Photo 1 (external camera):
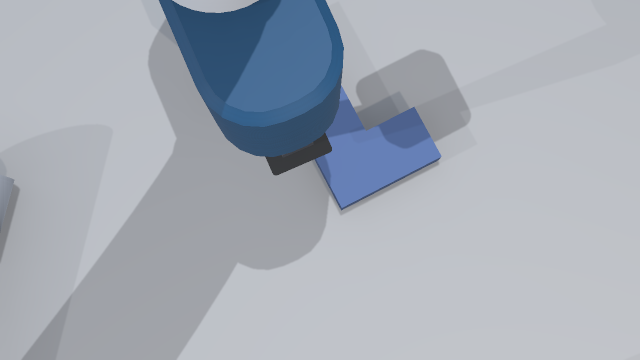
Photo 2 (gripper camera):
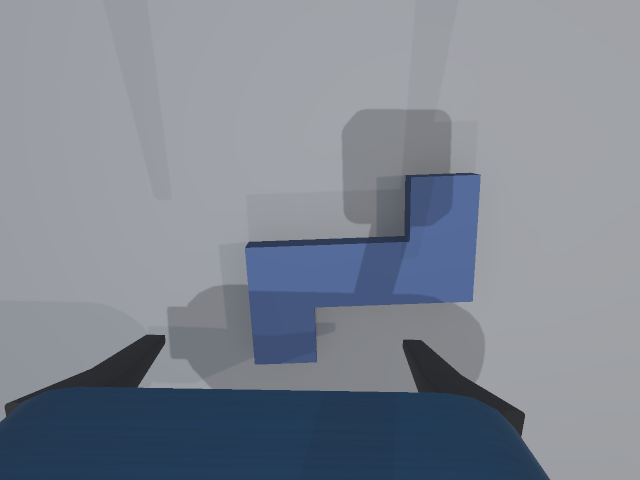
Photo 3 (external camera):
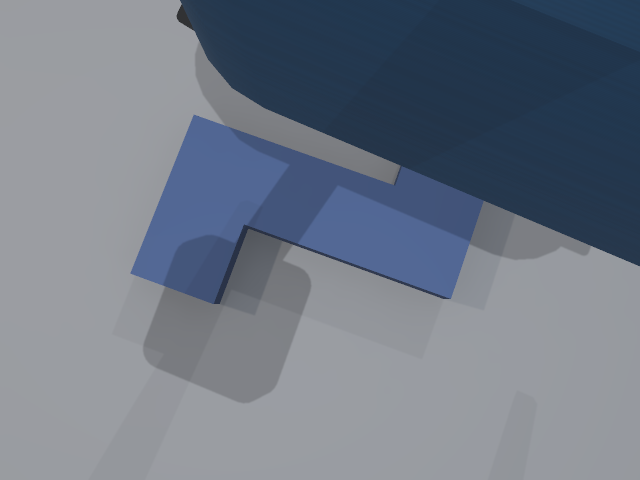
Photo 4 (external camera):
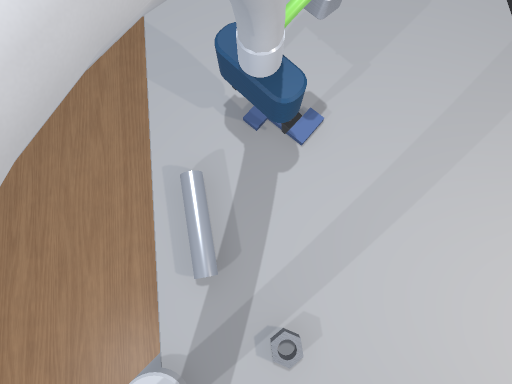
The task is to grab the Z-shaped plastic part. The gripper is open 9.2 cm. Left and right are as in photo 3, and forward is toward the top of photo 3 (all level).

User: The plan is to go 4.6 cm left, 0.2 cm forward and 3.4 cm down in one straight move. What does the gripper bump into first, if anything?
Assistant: The Z-shaped plastic part
